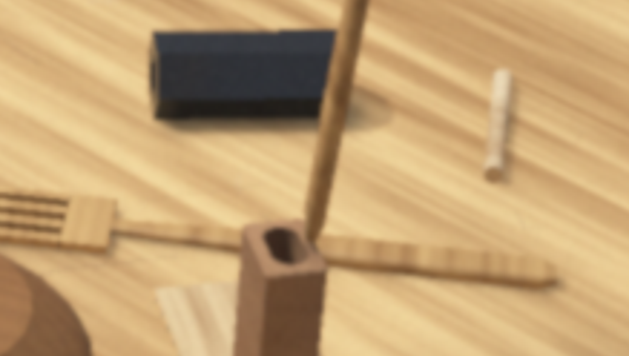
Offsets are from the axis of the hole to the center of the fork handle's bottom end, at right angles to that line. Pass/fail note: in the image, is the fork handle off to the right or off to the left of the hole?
Off to the right
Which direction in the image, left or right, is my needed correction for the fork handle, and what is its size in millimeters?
Left, 5 mm
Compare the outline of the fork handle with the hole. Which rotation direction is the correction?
Counterclockwise
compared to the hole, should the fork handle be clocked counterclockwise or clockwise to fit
counterclockwise
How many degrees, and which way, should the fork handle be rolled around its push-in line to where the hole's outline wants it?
14° counterclockwise.
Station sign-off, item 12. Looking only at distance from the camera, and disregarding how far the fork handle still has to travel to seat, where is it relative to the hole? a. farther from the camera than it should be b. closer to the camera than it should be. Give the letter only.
a
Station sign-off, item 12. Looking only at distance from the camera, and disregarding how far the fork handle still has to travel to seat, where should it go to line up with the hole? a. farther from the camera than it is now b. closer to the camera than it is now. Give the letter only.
b
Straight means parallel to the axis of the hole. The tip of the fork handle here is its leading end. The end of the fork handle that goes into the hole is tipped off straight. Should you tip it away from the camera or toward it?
away
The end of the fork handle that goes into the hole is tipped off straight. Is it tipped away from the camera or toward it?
toward
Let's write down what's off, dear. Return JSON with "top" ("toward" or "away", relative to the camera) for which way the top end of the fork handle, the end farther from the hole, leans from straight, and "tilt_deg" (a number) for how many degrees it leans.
{"top": "away", "tilt_deg": 5}
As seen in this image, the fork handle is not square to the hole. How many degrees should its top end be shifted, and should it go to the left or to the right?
5 degrees, to the left
